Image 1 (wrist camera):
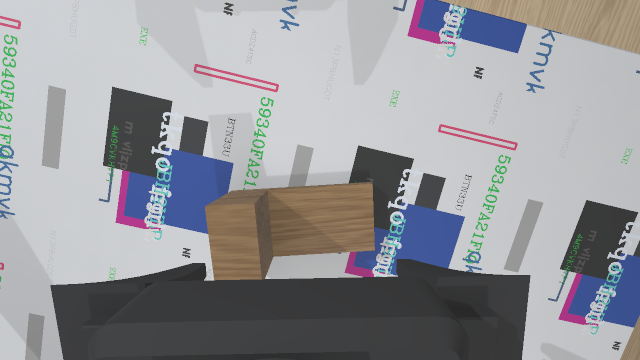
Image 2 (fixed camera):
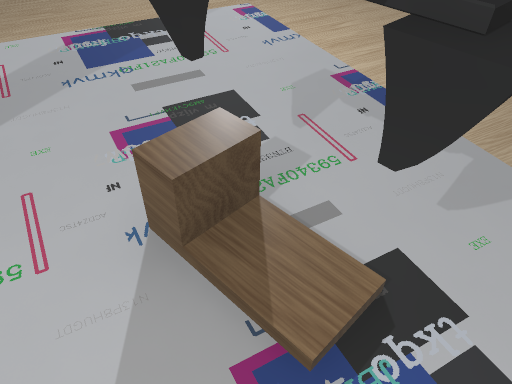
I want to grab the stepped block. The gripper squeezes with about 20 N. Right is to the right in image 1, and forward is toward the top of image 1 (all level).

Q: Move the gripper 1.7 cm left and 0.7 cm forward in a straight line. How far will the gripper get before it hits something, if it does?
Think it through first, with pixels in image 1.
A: Path of the gripper's tip: (301, 267) to (267, 253)
Height above the table: 9.2 cm to 9.2 cm
Nothing is in the way.
Answer: All the way
